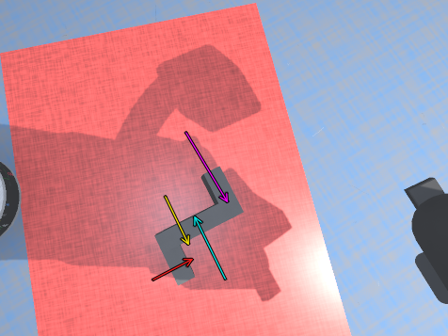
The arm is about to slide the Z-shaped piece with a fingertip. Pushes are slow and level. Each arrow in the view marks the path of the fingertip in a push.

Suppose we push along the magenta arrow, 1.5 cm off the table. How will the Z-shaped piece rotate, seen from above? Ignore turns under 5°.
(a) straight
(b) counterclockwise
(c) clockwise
c
